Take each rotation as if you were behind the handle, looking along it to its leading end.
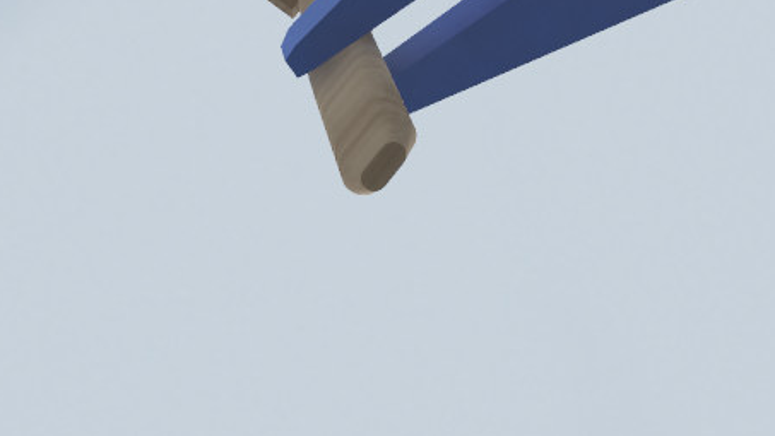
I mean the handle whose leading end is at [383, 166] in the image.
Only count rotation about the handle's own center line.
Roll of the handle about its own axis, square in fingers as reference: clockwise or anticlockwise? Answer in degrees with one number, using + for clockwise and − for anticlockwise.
17
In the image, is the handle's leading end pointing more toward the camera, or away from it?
toward
